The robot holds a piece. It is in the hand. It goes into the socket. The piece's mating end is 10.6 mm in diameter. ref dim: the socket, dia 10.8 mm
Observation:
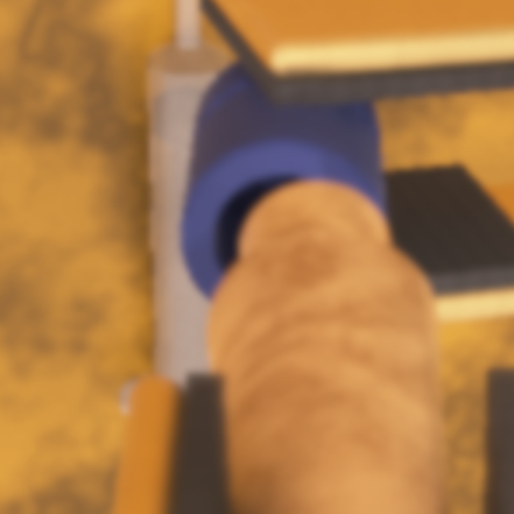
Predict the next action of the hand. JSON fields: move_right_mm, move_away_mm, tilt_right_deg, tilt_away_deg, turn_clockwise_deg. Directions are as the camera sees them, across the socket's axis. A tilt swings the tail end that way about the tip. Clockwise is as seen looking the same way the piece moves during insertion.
{"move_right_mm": -2.4, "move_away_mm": 4.6, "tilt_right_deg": -3, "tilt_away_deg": -3, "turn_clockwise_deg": 0}

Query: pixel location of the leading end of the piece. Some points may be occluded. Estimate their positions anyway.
(315, 247)

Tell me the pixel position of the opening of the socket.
(283, 241)

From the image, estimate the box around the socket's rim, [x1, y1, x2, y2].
[212, 175, 353, 305]

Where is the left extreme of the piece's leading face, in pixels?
(244, 247)

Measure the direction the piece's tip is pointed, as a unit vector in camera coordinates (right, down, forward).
[-0.05, -0.57, 0.82]

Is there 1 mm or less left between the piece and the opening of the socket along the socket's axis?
No

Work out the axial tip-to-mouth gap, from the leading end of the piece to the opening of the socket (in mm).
11.7 mm

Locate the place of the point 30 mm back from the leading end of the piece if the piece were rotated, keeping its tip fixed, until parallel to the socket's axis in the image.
(314, 448)

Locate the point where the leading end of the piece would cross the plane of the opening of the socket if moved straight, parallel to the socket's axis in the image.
(315, 185)

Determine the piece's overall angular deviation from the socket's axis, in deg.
4°
